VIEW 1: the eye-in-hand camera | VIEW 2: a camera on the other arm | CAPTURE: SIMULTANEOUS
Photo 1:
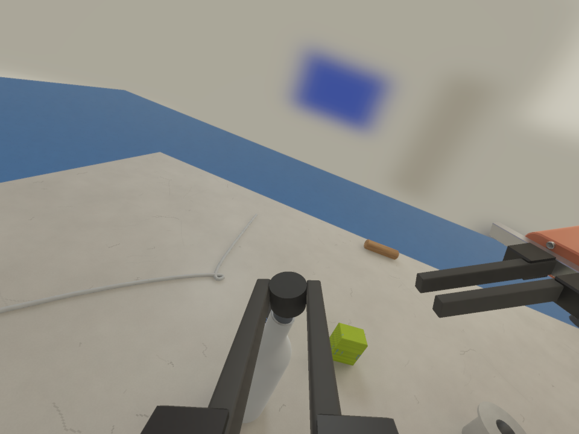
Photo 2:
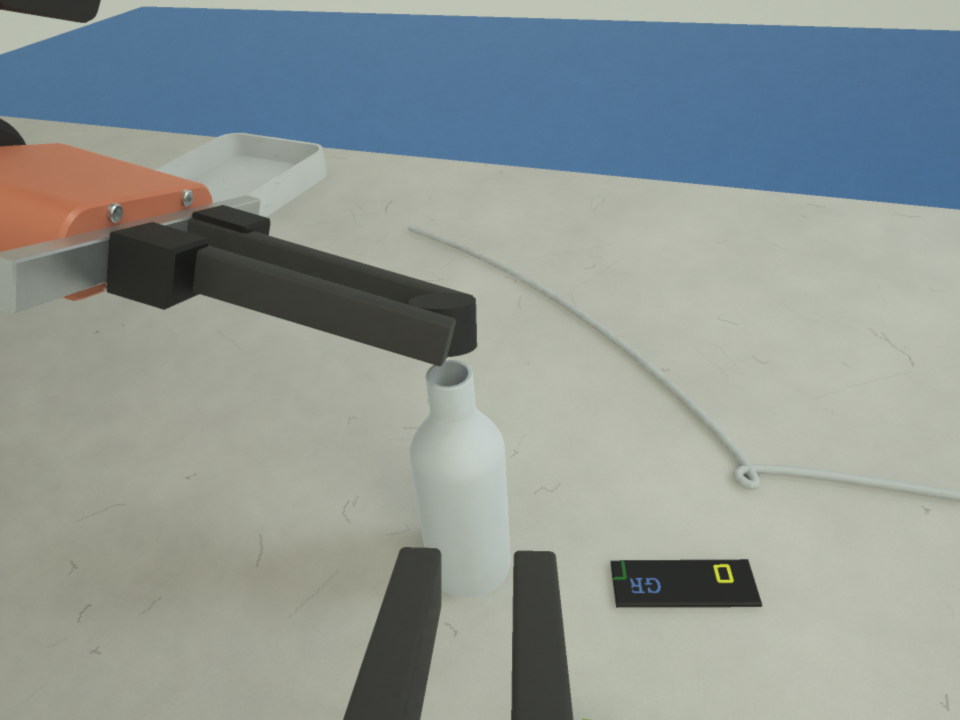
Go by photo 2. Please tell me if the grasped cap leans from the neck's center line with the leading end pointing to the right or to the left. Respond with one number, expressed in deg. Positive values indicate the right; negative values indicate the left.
-4
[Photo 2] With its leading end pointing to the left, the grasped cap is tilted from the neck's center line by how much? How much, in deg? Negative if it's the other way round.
+4
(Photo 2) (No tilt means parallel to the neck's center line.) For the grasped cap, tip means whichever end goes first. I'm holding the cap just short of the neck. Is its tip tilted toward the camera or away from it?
Toward the camera.
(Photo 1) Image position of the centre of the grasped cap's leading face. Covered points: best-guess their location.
x=288, y=303
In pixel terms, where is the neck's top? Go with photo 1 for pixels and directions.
x=283, y=314
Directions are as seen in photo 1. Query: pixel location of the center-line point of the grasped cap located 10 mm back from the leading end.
x=288, y=289
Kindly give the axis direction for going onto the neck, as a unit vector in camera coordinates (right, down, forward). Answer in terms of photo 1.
[-0.32, 0.84, 0.44]
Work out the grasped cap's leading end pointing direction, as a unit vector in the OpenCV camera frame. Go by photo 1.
[0.01, 0.88, 0.47]
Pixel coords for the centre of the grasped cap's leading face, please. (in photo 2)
x=444, y=347
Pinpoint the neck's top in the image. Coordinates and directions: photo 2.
x=448, y=374
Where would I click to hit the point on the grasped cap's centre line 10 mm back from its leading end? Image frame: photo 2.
x=442, y=312
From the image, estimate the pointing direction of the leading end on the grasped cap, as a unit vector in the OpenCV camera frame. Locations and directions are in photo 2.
[0.02, 0.95, 0.32]
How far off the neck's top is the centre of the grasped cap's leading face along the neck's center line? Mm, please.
9 mm
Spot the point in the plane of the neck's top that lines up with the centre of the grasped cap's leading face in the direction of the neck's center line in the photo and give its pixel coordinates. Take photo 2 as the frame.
x=447, y=373
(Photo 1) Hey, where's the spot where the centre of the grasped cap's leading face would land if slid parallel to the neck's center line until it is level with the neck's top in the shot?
x=282, y=315
